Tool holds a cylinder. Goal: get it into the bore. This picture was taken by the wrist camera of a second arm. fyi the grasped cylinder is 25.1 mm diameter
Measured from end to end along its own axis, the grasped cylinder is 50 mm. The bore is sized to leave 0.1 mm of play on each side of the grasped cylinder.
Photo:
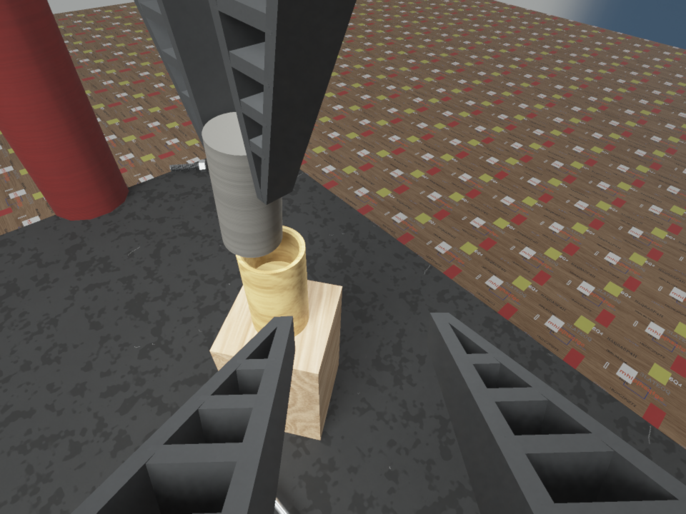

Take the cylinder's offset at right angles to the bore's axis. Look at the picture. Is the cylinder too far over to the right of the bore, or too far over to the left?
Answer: left
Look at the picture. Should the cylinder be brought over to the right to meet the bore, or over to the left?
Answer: right
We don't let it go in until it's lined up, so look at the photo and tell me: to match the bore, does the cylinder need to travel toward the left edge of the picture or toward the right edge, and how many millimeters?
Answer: Toward the right edge, 6.6 mm
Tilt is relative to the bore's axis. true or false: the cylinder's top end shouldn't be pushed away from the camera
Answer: false
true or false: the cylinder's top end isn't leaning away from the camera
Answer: true
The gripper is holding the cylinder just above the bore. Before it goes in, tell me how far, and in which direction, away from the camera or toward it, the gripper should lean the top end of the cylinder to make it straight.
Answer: 4.9 degrees, away from the camera
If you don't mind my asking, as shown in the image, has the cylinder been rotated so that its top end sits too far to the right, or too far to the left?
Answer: Its top end sits 3.3° too far to the right.
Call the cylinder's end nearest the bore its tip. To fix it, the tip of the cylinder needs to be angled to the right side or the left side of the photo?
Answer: It needs to be angled to the right side.
